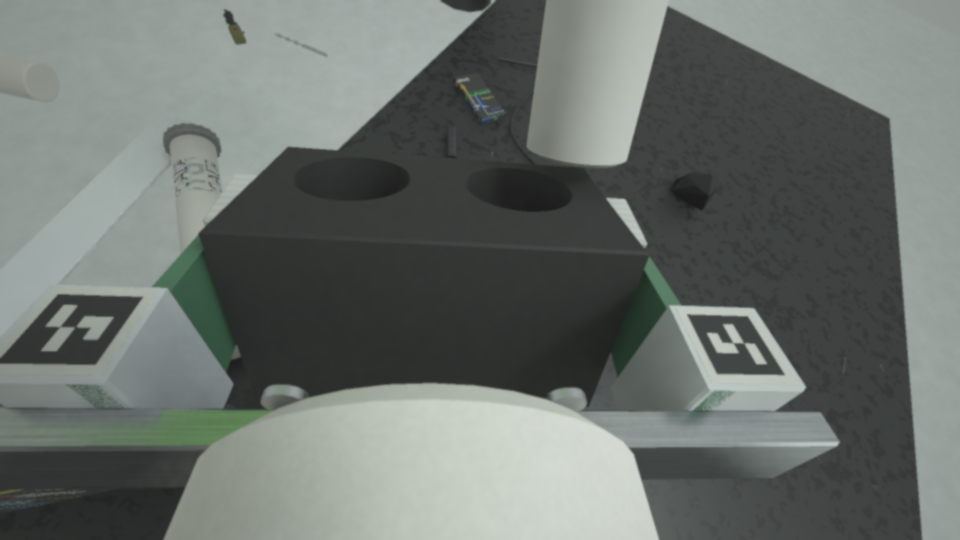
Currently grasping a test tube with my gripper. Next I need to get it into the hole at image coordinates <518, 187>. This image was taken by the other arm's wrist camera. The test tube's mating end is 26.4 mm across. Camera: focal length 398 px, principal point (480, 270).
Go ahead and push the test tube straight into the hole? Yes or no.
No. Tilt the test tube's tail end 4° nearer to the camera, pivoting on its leading end. Move the test tube 13 mm to the left and 14 mm nearer to the camera. Then push it straight in.
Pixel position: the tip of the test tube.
(575, 154)
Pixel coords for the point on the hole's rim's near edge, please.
(511, 209)
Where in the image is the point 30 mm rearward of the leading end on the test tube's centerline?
(601, 23)
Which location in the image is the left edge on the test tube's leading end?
(531, 149)
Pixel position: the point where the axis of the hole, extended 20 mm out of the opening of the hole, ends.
(532, 104)
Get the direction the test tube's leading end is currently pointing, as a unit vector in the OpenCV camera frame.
[-0.08, 0.86, 0.50]
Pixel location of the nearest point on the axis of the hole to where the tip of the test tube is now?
(522, 163)
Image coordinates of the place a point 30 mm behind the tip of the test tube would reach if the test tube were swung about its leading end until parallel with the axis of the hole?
(605, 24)
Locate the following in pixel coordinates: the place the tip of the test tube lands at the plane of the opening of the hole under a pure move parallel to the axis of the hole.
(569, 177)
